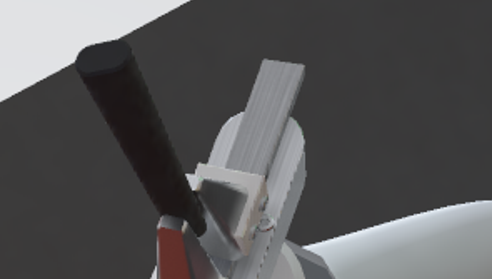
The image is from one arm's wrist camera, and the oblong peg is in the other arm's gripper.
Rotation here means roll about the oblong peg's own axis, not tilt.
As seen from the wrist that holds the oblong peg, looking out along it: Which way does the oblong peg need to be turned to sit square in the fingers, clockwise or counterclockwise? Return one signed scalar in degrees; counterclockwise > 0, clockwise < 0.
21
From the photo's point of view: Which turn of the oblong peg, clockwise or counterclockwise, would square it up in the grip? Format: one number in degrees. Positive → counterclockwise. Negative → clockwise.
-21
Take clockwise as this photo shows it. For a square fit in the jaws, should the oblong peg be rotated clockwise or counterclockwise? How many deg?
clockwise, 21 degrees
